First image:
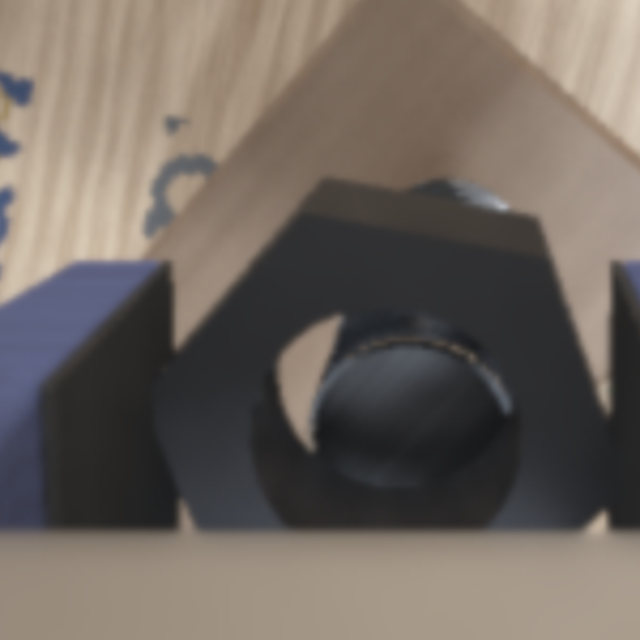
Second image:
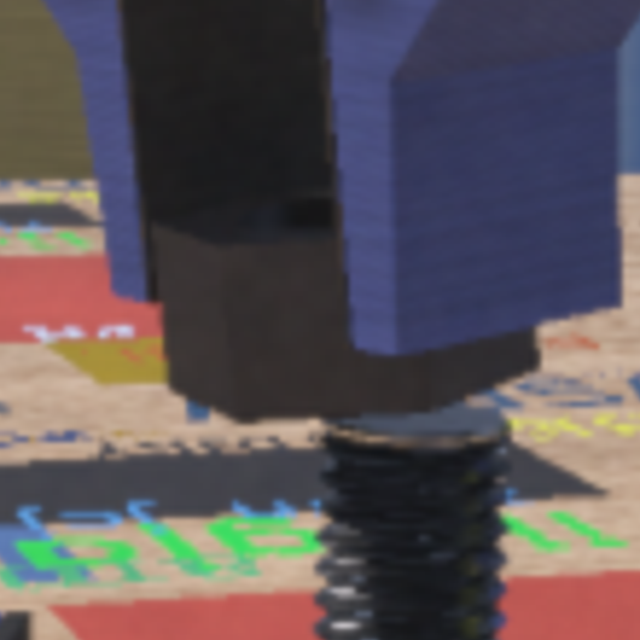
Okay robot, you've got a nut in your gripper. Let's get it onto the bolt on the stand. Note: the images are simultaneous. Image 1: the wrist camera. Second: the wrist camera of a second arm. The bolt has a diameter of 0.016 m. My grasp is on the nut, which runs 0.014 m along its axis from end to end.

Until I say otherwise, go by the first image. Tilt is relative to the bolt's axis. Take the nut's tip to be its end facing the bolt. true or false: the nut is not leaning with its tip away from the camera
false
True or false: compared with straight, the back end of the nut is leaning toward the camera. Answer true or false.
true
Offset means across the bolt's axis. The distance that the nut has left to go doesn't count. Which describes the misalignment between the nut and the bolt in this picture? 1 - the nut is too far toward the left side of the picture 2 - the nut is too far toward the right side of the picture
1
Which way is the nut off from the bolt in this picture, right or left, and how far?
Left, 1.9 mm
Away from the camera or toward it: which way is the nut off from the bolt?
toward
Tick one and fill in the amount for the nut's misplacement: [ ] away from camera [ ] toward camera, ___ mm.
Toward camera, 6.3 mm
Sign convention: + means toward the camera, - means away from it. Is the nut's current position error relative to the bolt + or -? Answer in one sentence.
The error is +.
